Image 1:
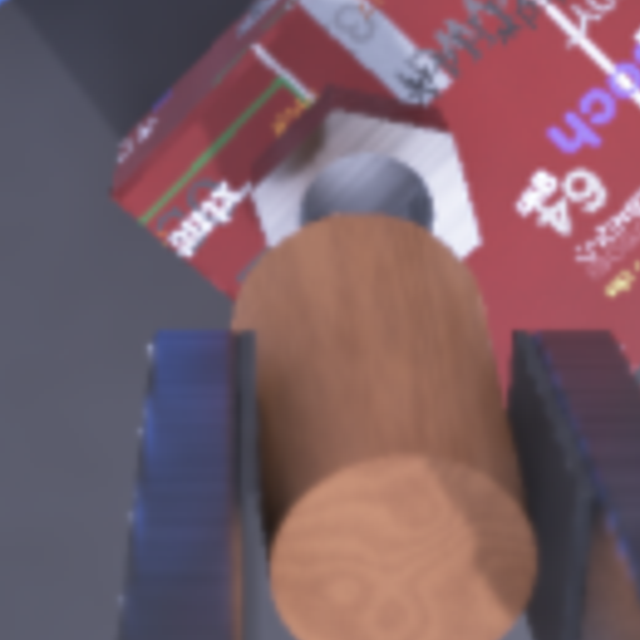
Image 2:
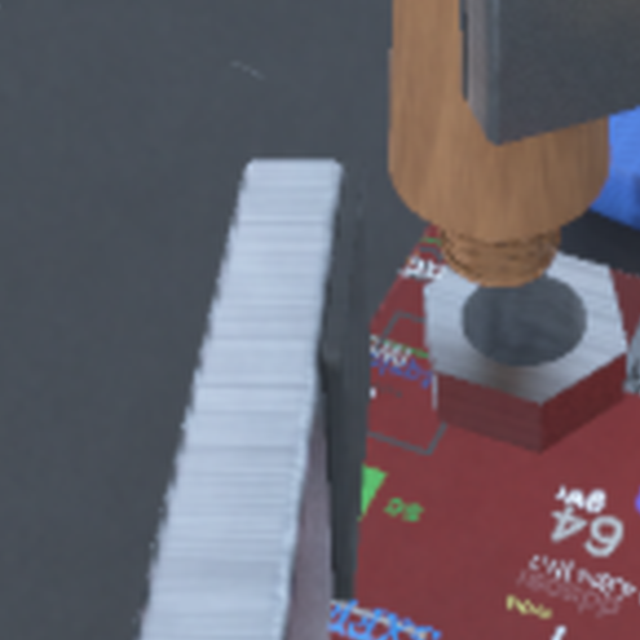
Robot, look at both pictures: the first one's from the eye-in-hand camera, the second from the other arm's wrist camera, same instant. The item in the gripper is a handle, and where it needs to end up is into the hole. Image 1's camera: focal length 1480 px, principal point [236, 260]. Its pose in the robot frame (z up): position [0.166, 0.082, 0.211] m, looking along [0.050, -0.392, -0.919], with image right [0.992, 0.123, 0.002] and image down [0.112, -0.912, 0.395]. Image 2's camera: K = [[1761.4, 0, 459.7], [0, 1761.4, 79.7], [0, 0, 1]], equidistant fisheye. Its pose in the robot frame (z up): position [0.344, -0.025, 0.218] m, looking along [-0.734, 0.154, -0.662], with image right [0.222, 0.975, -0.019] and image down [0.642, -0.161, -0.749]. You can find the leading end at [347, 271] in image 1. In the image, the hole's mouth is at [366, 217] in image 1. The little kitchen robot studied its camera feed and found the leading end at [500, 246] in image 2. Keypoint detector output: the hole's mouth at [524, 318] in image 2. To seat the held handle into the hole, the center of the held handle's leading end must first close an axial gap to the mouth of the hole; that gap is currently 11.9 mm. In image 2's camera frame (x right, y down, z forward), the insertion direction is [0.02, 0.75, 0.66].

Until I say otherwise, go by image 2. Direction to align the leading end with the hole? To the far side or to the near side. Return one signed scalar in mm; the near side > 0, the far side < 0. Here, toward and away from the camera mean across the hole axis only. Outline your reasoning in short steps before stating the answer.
Image 2: leading end at [500, 246], hole at [524, 318]
Image 1: leading end at [347, 271], hole at [366, 217]
Let g be the gap along the axis, d the offset away from image 2's camera, and s the offset to the right in image 2
s ≈ -3.3 mm
In image 2 it looks 9.4 mm out along the axis: 0.65 g + 0.76 d + 0.01 s = 9.4
In image 1 it looks 5.8 mm out along the axis: 0.38 g - 0.53 d - 0.76 s = 5.8
Solving: g = 11.8 mm, d = 2.3 mm
=> 2.3
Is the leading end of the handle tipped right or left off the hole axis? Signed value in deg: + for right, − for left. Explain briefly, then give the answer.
Leading end at [500, 246]
10 mm back along its center line: [499, 194]
If it were straight, that would be at [499, 193]
The difference has a component of 0.0 px left
At about 7.77 px/mm, that's 0.0 / 7.77 = 0.0 mm
Its back end leans asin(0.0 / 10) = 0° that way
=> 0
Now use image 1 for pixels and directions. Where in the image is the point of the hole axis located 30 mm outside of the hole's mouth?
[389, 318]
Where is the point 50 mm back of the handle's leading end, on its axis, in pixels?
[389, 494]
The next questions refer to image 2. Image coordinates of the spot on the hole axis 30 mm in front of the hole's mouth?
[525, 160]
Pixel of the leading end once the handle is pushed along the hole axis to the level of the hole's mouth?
[500, 305]
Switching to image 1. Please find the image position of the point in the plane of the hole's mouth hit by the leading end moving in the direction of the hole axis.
[340, 233]
